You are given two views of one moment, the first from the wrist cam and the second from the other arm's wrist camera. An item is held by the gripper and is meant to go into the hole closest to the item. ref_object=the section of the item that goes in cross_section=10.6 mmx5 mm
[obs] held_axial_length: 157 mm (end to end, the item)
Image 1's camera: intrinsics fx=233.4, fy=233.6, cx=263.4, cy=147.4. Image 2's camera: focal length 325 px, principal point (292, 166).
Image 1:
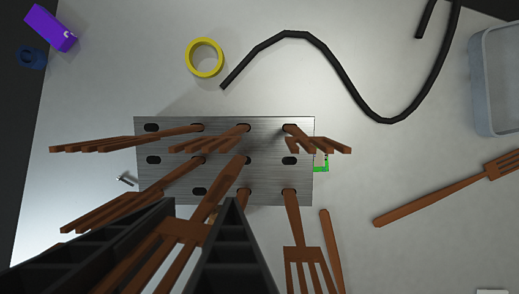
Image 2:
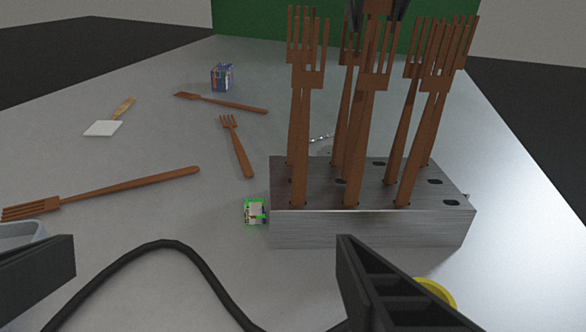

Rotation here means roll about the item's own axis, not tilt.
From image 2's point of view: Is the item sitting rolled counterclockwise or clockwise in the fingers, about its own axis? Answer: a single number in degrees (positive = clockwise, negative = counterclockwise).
11.4
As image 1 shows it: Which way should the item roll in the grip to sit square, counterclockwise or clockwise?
counterclockwise
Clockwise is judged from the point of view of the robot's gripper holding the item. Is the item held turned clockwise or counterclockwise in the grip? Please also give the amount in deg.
clockwise, 11.4°
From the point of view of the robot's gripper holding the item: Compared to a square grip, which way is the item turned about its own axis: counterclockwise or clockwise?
clockwise
